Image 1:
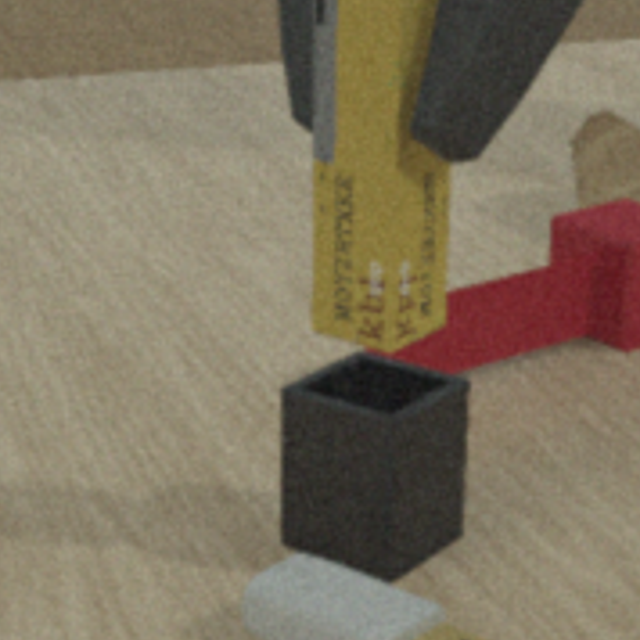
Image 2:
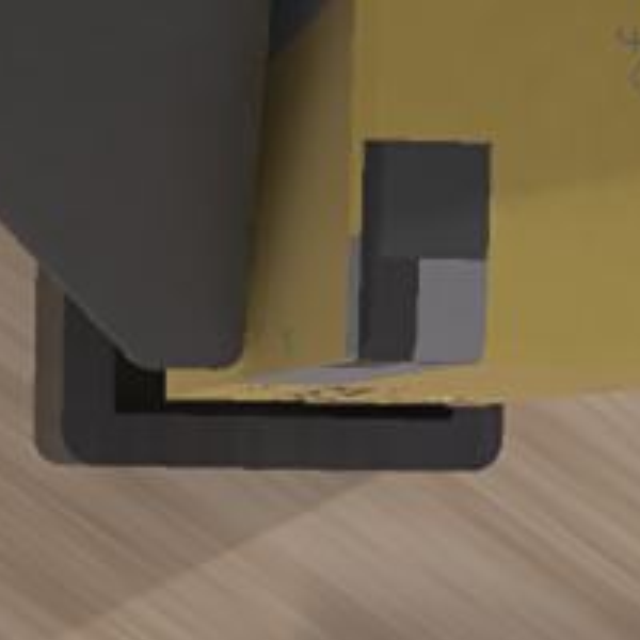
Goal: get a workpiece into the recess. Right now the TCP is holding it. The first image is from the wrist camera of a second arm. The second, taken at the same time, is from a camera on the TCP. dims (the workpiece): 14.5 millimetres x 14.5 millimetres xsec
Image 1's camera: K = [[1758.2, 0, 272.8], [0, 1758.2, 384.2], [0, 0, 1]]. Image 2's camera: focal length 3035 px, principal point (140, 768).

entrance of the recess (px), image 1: (376, 385)
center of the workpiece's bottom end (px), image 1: (378, 330)
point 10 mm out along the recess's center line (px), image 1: (378, 323)
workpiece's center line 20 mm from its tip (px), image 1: (381, 203)
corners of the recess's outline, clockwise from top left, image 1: (299, 388), (363, 357), (452, 381), (390, 415)
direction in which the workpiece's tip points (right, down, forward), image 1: [0.00, 0.93, 0.38]
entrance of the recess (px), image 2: (288, 243)
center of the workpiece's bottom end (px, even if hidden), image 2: (326, 241)
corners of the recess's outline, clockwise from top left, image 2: (119, 62), (463, 73), (453, 421), (113, 413)
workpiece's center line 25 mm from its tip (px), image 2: (425, 194)
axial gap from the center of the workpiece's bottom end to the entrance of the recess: 9.1 mm
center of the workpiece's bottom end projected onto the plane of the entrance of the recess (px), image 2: (298, 255)
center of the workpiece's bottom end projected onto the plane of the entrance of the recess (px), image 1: (377, 386)

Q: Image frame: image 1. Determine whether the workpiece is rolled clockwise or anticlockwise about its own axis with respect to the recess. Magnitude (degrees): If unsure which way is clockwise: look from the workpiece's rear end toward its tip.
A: 0°

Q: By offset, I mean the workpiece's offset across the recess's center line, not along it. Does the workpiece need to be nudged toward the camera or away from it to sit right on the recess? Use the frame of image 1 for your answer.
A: Away from it

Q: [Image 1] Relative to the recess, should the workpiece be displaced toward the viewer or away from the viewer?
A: Away from the viewer

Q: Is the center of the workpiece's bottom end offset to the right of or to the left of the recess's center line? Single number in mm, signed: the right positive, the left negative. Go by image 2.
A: 0.5
